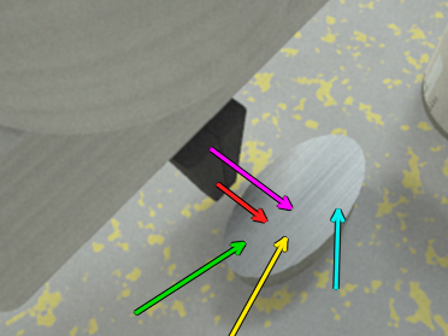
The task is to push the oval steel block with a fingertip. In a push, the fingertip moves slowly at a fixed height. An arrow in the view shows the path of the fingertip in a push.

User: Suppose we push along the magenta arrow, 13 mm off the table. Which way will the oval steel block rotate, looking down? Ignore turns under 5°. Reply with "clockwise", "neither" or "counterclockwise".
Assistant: neither
